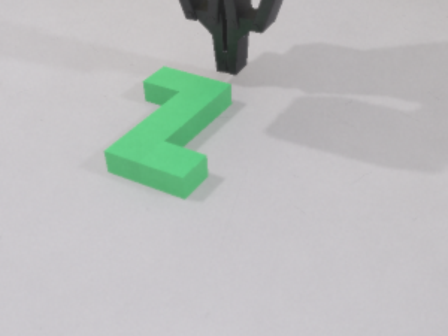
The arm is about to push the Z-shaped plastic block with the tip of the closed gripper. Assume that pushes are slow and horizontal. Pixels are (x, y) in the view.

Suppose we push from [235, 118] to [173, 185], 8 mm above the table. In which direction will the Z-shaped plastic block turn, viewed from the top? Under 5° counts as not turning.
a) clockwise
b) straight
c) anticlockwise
a
